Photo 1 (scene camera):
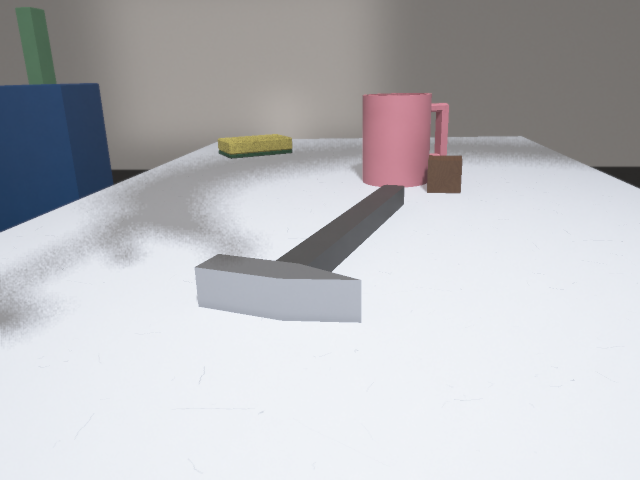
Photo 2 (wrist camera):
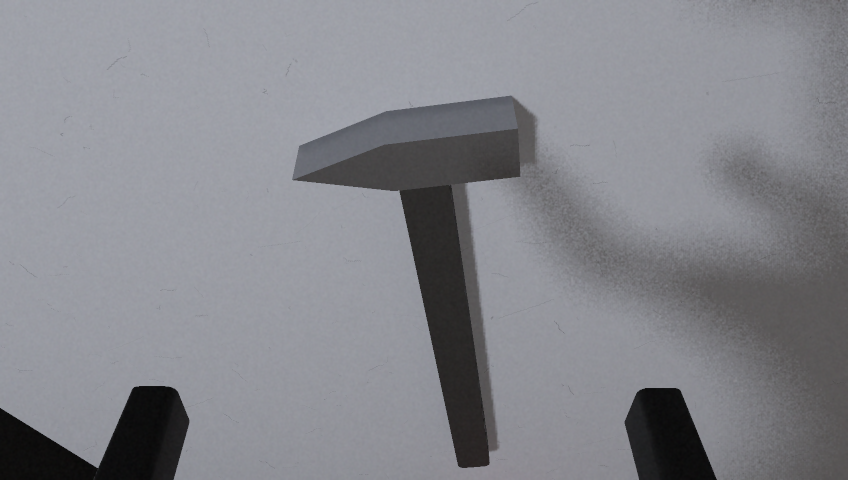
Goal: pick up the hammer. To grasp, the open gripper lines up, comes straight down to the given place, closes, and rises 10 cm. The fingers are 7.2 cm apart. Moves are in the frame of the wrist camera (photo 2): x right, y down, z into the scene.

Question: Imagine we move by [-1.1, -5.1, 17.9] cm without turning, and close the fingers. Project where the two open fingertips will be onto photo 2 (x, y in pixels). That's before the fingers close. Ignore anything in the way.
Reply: [308, 182] and [477, 184]

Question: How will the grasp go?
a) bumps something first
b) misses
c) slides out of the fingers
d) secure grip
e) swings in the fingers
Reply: d
